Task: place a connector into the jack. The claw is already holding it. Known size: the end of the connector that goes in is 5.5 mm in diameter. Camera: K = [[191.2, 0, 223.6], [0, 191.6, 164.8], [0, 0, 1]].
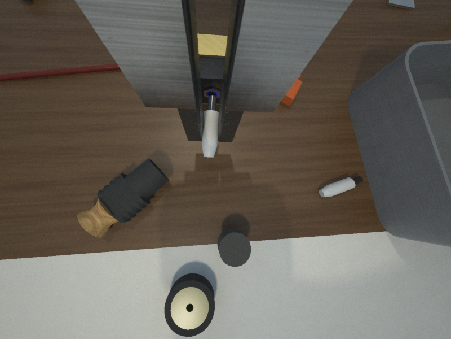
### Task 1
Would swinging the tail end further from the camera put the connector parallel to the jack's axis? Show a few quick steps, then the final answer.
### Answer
If it were straight, the connector would be seen about 59° from end-on
It's seen about 66° from end-on
Its tail end leans 66 - 59 = 7° further from the camera, so its leading end points nearer to the camera
Final answer: no
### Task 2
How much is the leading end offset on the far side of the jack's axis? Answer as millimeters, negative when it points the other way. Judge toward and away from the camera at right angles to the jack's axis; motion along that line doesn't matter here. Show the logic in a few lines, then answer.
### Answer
Leading end at (212, 96), jack at (212, 94)
Gap along the axis ≈ 3.9 mm
Pushed straight in, it lands at (212, 91)
Its miss has a component of 3.0 px nearer to the camera
Scale that way ≈ 0.85 px/mm
Offset = 3.0 / 0.85 = 3.5 mm
Final answer: -3.5
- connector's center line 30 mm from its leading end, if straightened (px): (211, 140)
